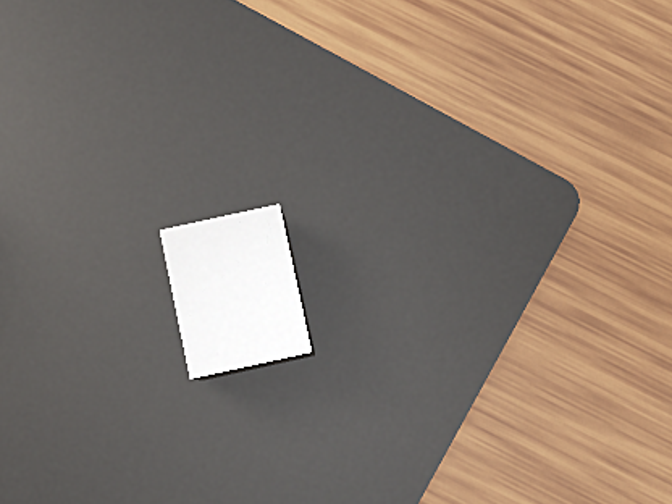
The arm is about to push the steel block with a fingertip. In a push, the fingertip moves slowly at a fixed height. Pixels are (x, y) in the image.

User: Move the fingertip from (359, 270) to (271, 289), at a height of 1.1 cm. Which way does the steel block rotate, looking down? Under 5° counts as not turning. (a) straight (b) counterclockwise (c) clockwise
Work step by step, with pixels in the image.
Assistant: In the image, it goes mostly left.
The center of mass is at (240, 295).
The push's line passes through the center of mass.
Pushing left, through the center of mass, slides it with almost no turn.
Answer: a
